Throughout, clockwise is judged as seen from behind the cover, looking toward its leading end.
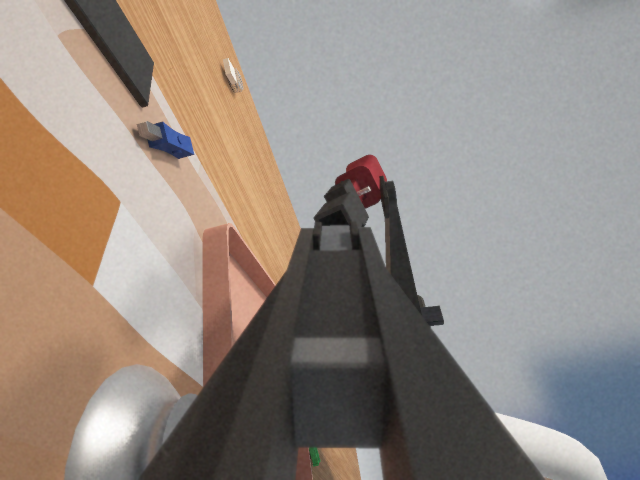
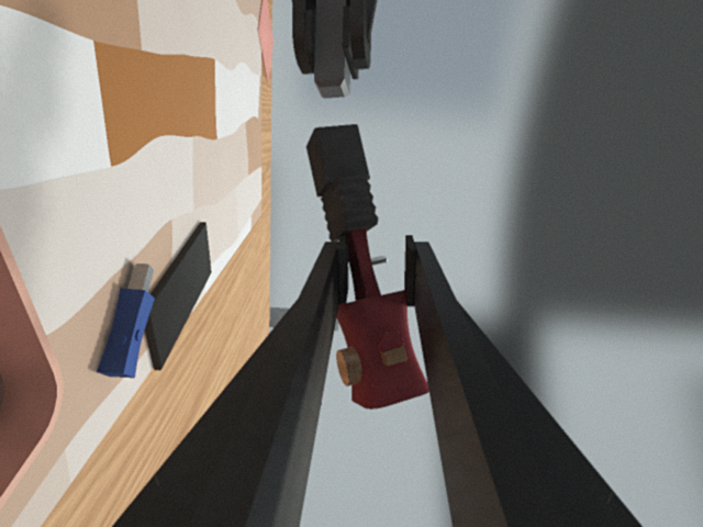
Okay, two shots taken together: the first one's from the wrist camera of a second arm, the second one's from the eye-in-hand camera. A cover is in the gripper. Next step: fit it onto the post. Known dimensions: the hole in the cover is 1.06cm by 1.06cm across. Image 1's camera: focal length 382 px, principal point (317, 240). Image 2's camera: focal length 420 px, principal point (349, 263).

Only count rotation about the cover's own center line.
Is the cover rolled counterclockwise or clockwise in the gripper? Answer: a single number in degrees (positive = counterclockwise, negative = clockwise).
-21
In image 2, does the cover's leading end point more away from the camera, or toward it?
Away
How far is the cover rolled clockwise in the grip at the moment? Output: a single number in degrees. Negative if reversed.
21
